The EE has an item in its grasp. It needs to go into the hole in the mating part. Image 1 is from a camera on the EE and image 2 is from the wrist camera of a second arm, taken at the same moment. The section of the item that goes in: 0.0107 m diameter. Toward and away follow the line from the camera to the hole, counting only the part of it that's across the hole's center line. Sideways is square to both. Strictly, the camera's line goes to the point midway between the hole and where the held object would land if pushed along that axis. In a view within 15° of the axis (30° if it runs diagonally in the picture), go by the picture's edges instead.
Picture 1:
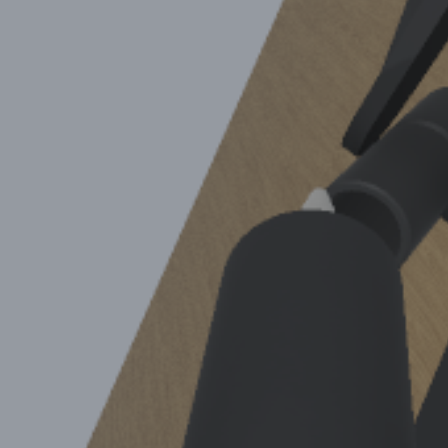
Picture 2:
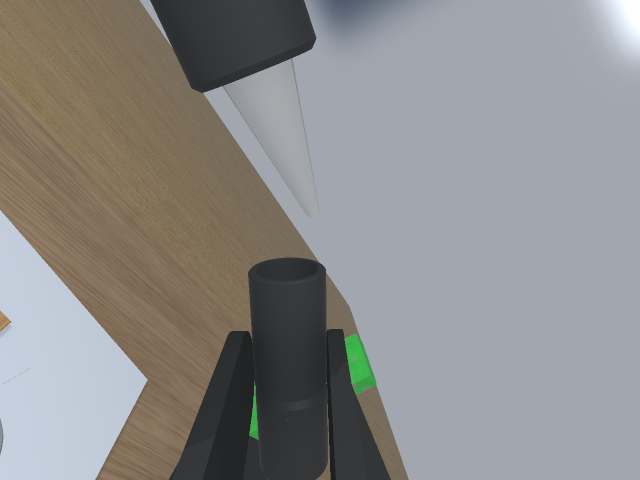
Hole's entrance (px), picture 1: (358, 232)
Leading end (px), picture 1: (319, 196)
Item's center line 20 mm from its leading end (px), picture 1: (313, 272)
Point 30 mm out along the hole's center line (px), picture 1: (259, 338)
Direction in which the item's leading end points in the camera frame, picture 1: [-0.03, -0.44, 0.90]
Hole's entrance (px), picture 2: (287, 268)
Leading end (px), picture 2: (313, 214)
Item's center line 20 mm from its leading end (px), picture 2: (265, 93)
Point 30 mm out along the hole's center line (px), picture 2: (281, 104)
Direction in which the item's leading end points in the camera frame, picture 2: [0.34, 0.84, 0.42]
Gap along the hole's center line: 12 mm
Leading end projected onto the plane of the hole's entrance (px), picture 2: (315, 285)
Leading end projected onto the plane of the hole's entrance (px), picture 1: (357, 161)
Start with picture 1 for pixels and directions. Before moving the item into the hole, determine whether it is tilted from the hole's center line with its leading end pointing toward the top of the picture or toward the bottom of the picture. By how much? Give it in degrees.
17° up
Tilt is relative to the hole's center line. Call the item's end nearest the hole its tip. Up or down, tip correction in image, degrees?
Down 17°
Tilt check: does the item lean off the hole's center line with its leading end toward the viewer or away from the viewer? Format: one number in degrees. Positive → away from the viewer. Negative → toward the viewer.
14
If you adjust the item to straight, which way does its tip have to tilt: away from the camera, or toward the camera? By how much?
Toward the camera, 14 degrees
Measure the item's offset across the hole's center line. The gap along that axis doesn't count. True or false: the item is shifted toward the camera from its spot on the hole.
True
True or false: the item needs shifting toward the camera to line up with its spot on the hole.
False
